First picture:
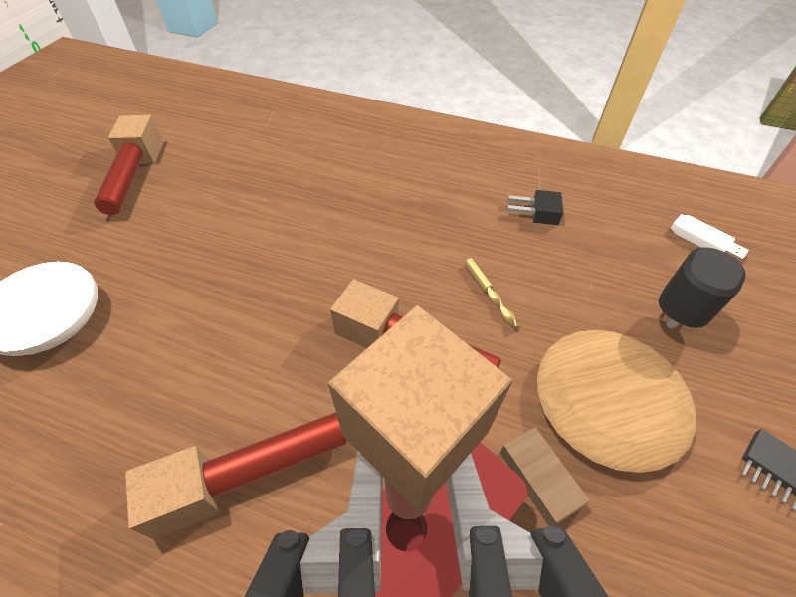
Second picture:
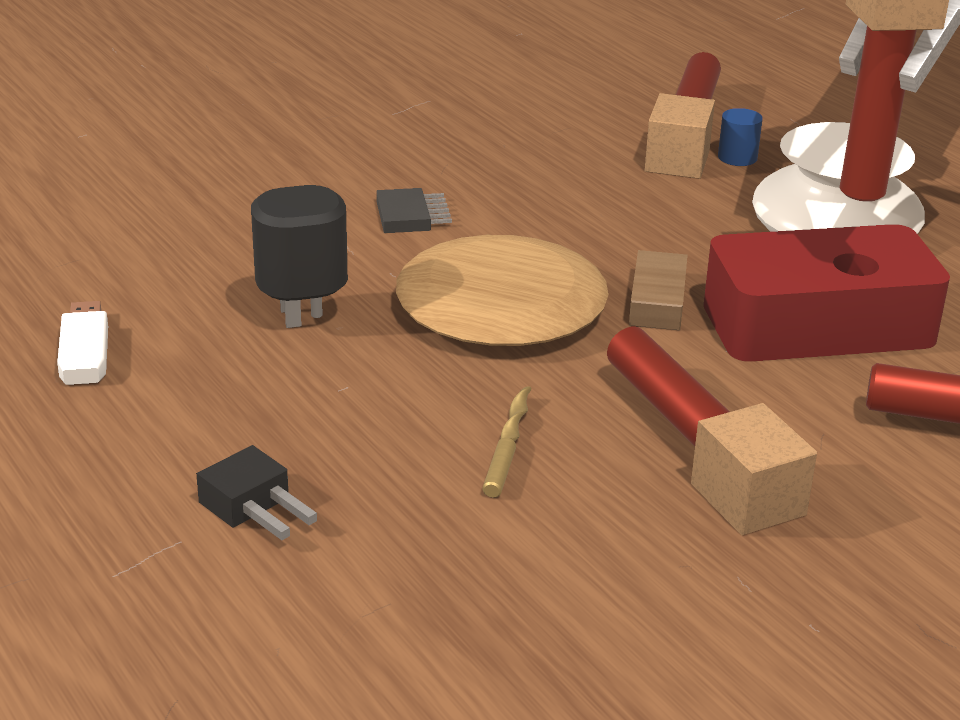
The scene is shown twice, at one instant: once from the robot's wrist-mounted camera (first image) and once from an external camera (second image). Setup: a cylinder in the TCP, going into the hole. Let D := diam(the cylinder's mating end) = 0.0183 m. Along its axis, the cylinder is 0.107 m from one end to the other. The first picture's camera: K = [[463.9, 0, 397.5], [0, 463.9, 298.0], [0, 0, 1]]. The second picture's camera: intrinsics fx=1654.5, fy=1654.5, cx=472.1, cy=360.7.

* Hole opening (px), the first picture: (406, 528)
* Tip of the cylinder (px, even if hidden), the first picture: (408, 495)
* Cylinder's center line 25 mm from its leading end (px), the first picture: (410, 479)
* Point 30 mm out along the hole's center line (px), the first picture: (407, 512)
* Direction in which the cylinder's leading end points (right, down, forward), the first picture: [-0.01, 0.57, 0.82]
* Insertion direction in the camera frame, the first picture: [0.00, 0.60, 0.80]
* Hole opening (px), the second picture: (856, 264)
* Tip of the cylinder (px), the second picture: (862, 193)
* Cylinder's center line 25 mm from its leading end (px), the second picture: (872, 134)
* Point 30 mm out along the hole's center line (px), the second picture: (867, 199)
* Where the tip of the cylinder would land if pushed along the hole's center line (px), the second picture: (849, 269)
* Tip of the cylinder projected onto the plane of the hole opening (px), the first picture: (407, 515)
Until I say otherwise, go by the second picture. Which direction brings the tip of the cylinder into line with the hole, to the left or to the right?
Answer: Right
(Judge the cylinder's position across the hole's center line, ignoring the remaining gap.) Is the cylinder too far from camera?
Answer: No
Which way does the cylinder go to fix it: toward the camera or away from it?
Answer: Away from the camera, 4.9 mm.
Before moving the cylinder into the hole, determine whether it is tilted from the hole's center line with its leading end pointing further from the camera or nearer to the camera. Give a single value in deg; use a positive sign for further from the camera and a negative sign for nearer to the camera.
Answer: -2
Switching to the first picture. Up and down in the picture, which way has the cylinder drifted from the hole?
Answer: Up
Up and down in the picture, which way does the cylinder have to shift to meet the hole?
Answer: Down
